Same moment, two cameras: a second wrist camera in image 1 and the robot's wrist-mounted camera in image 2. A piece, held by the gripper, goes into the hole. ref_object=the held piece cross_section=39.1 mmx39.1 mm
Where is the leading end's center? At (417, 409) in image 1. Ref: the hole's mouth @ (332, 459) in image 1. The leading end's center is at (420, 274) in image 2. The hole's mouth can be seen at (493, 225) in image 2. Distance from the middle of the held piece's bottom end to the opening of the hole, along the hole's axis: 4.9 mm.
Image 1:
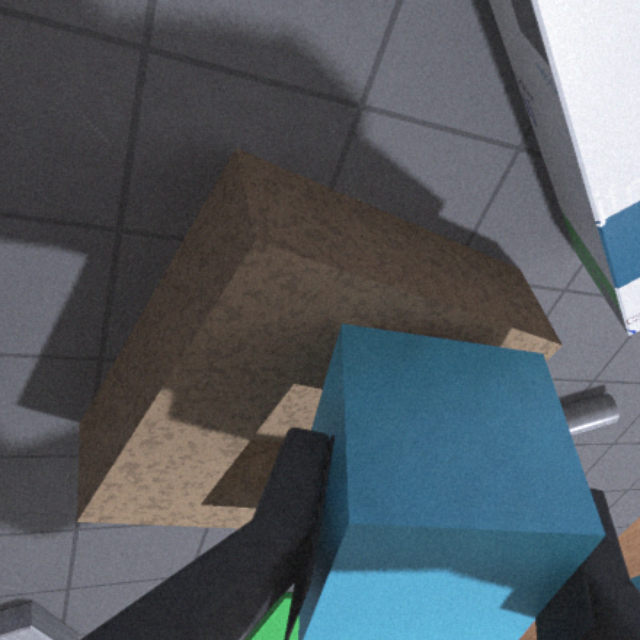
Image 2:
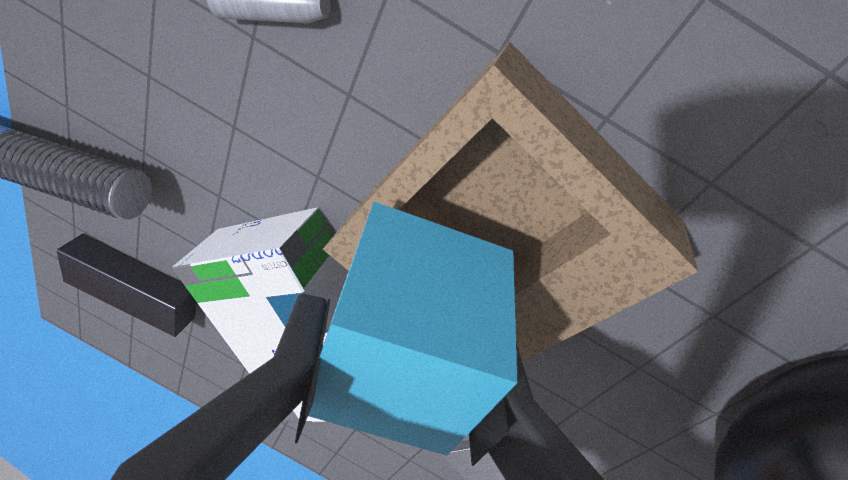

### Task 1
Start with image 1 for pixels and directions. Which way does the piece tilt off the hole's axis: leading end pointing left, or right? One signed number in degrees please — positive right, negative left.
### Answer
9
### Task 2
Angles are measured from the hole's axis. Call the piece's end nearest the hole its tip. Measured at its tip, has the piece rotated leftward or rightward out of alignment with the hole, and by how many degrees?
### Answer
Rightward, 9°
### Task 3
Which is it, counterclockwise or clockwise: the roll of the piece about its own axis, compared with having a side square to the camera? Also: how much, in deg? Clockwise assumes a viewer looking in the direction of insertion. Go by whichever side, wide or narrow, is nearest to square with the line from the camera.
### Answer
Clockwise, 22°
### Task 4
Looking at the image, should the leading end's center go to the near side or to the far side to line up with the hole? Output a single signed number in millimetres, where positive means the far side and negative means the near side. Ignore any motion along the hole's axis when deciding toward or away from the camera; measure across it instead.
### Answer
16
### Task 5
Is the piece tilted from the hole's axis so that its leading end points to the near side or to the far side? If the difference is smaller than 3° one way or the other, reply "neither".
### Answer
Far side
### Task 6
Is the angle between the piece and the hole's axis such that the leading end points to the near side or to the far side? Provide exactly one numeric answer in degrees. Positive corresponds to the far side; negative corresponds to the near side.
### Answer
7
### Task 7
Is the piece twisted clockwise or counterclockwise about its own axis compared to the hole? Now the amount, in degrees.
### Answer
Counterclockwise, 19°
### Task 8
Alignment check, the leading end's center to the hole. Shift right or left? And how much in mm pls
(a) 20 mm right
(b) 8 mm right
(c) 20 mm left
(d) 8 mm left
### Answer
c
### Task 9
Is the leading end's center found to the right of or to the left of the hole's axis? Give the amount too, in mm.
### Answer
Right, 20 mm
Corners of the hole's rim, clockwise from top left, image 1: (294, 384), (458, 416), (361, 515), (200, 504)
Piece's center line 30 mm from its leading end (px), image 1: (436, 542)
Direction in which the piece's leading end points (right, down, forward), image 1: [-0.16, -0.69, 0.71]
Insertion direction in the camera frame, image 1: [-0.33, -0.73, 0.60]
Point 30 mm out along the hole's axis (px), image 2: (469, 298)
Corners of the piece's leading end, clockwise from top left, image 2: (373, 201), (513, 250), (457, 331), (340, 294)
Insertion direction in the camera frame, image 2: [0.29, -0.55, 0.79]
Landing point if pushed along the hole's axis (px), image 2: (425, 264)
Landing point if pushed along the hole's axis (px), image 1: (411, 391)
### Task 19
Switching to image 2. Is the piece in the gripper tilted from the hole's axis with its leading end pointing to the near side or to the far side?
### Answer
Near side
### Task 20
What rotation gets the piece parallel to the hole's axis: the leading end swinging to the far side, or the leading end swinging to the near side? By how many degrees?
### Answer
Far side, 4°
